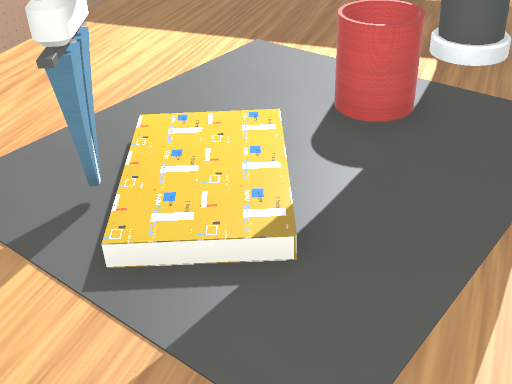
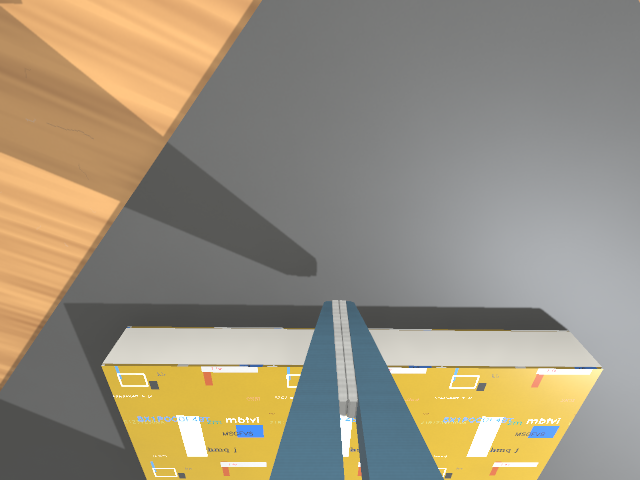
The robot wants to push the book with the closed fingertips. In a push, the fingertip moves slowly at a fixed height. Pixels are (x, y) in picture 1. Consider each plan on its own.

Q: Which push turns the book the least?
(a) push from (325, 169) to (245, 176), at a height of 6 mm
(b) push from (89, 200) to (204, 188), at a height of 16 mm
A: (a)
